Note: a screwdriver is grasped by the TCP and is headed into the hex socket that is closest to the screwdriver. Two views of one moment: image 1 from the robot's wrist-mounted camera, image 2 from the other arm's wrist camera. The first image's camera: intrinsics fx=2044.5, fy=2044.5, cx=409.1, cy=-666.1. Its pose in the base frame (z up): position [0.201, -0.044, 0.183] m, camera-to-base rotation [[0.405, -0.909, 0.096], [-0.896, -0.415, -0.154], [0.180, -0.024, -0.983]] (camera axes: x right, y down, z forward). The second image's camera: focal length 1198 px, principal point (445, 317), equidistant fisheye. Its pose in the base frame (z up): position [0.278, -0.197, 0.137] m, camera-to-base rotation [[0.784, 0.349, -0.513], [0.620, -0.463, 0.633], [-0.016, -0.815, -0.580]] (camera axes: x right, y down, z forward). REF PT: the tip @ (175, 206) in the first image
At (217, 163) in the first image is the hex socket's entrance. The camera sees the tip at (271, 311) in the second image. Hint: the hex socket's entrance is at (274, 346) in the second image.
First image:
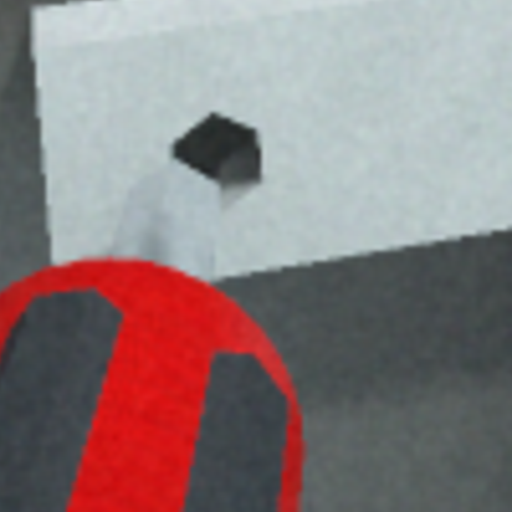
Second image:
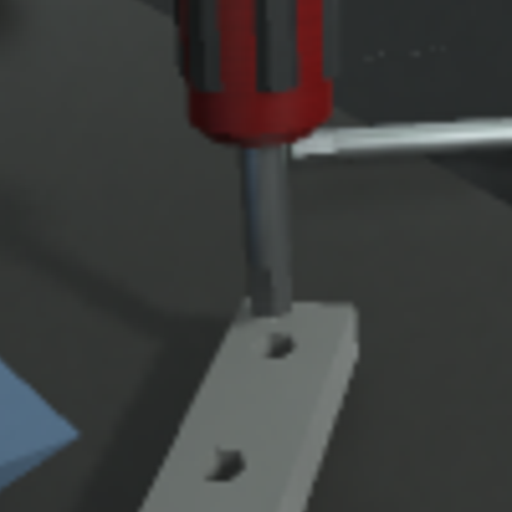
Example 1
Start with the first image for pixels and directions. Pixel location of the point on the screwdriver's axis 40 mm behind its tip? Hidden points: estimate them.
(100, 486)
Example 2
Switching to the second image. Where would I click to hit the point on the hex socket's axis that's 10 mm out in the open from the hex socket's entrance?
(268, 299)
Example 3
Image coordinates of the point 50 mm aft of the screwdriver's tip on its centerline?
(257, 32)
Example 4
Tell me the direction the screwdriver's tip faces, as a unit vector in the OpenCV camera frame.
[0.00, 0.91, 0.42]
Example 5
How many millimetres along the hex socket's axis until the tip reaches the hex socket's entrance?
4.8 mm
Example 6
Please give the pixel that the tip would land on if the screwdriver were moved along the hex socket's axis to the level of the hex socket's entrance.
(273, 332)
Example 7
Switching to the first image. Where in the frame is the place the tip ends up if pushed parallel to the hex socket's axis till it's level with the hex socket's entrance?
(171, 183)
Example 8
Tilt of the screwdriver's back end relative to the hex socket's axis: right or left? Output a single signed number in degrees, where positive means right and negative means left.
-10
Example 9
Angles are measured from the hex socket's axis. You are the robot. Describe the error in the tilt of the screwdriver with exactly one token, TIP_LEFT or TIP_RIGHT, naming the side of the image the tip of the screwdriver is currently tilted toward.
TIP_RIGHT
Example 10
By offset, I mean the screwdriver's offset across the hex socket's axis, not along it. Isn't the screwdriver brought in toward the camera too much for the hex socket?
No
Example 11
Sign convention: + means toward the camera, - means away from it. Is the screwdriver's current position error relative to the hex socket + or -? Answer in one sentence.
The error is -.
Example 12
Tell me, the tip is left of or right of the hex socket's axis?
Left
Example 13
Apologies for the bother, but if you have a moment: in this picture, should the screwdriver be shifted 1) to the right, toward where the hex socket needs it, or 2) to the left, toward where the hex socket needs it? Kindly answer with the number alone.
1
